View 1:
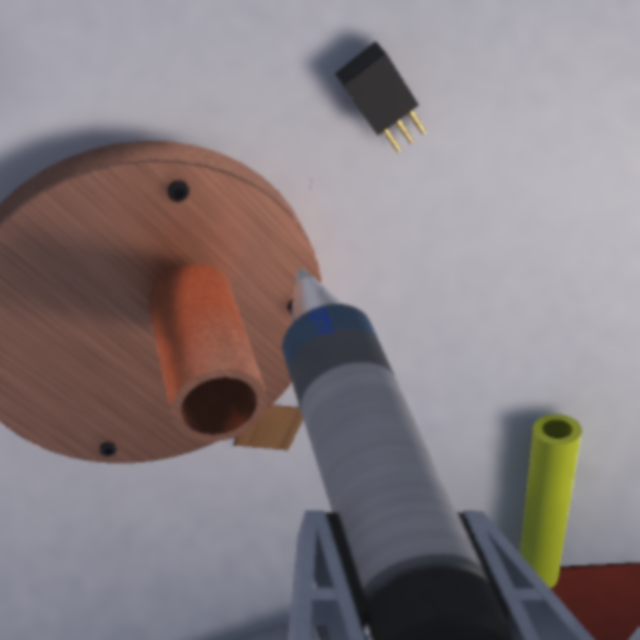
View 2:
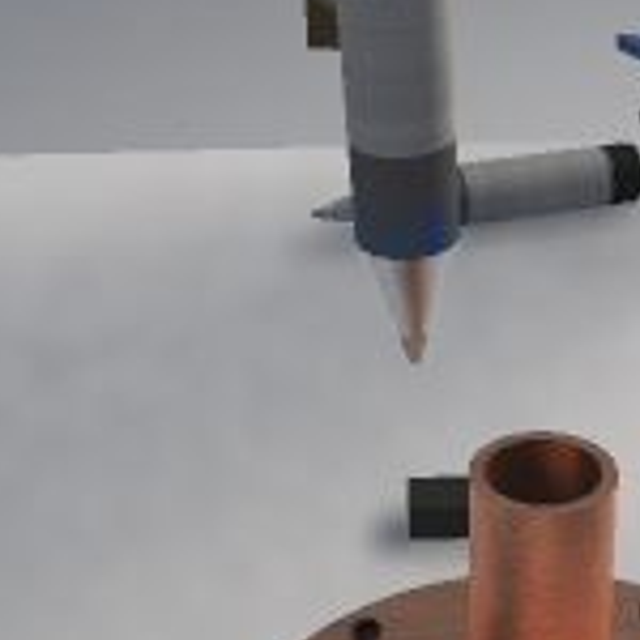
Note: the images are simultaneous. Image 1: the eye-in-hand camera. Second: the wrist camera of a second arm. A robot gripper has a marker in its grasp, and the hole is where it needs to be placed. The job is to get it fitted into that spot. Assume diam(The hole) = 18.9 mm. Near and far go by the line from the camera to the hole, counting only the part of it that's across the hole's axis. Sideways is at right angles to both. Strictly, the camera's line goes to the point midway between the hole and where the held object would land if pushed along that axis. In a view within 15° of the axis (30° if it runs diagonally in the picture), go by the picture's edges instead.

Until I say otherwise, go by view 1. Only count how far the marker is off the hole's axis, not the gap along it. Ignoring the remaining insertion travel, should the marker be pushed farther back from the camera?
Yes.
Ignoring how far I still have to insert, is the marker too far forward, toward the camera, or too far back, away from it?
It's too far forward.
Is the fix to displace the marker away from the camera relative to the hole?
Yes
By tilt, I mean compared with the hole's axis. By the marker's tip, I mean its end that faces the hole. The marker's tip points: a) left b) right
b
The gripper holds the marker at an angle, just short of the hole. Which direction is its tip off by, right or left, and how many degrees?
Right, 2 degrees
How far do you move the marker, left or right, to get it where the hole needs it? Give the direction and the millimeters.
27.3 mm left
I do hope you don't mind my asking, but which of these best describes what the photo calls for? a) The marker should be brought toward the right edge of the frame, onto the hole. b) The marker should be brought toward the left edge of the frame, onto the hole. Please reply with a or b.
b
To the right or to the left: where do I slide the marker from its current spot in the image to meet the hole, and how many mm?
To the left, 27.3 mm
